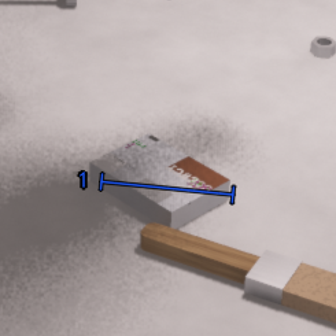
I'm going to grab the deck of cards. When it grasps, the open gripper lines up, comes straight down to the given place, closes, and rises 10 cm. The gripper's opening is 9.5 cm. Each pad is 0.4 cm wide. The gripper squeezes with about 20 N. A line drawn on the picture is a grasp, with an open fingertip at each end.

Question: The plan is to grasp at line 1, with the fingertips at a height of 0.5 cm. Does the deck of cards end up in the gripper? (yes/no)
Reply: no
